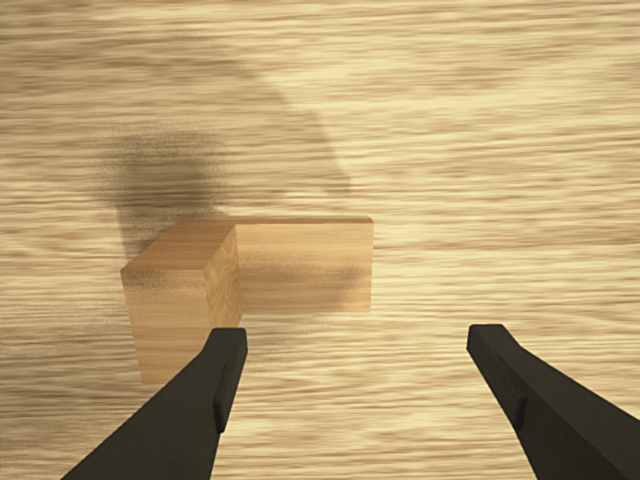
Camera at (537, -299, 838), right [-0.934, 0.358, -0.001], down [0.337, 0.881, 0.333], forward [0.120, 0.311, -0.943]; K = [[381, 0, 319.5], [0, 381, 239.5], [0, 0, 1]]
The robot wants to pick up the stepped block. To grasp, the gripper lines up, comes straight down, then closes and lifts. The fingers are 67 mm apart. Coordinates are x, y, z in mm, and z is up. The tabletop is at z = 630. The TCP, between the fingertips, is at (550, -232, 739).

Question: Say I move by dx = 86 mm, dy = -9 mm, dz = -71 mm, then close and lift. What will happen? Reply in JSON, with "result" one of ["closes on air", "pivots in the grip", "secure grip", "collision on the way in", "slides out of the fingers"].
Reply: {"result": "secure grip"}
